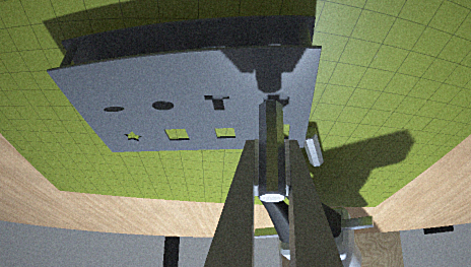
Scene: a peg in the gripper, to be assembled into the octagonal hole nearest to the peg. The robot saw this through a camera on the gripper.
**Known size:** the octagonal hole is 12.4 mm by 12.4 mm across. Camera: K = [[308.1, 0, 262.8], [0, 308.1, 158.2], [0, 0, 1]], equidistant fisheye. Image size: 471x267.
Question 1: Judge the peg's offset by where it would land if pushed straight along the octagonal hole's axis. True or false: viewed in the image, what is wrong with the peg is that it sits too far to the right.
False
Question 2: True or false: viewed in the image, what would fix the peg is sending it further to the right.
True
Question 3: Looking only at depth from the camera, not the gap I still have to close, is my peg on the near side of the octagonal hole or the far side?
It's on the near side.
